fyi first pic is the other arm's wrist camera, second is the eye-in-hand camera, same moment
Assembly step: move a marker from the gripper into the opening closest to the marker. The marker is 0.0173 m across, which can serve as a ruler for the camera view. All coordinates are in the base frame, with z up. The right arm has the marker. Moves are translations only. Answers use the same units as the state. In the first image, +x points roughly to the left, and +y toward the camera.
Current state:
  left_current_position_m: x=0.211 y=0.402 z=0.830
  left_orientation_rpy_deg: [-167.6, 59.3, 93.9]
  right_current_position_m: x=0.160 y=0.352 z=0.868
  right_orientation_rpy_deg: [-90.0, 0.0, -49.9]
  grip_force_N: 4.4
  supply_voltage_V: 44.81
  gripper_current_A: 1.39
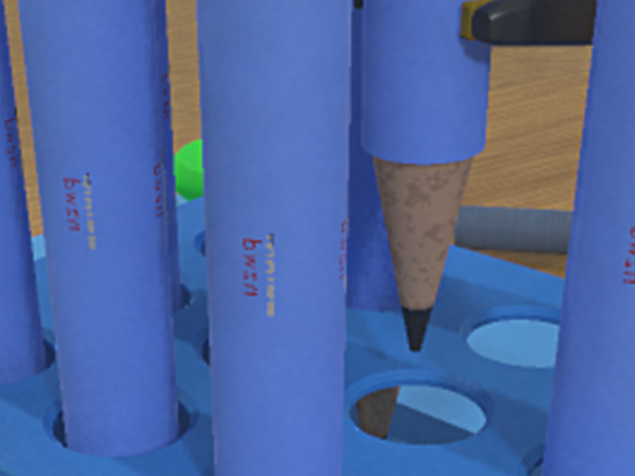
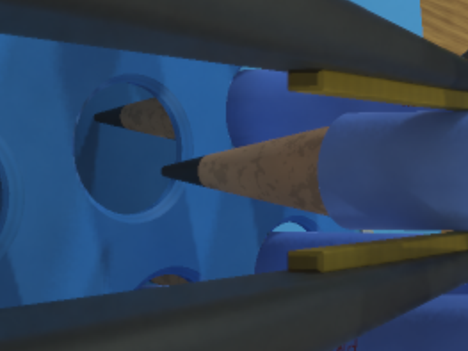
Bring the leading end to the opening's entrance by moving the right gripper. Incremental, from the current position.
x=-0.001 y=0.004 z=-0.007
